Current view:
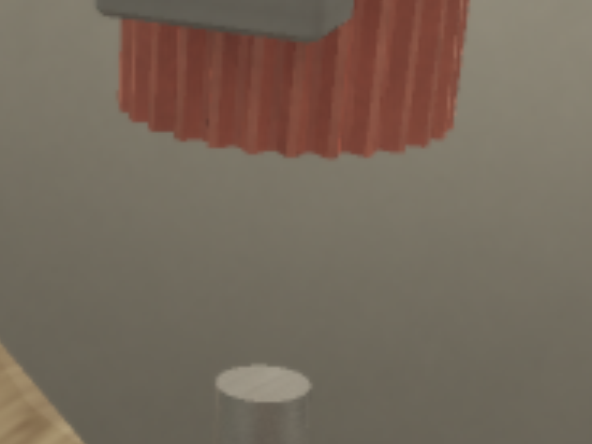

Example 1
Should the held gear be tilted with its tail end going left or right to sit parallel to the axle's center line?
left
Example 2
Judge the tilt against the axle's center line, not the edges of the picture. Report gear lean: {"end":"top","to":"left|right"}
{"end":"top","to":"right"}
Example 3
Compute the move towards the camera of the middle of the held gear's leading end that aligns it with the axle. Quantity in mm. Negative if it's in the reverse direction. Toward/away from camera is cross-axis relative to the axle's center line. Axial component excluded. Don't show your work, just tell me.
12.3
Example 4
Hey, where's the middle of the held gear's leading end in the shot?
(284, 110)
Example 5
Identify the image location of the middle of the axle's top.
(263, 383)
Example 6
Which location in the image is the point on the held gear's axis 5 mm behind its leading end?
(289, 50)
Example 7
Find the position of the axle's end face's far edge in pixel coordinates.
(264, 365)
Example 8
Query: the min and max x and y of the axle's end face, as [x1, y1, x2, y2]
[216, 365, 310, 402]
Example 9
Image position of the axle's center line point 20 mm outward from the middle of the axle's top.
(275, 141)
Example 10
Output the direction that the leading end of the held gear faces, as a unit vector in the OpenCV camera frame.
[-0.05, 0.90, 0.44]
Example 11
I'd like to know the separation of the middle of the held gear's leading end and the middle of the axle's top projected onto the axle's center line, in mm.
19.5 mm
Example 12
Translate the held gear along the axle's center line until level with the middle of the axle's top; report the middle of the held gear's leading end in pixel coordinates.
(273, 330)
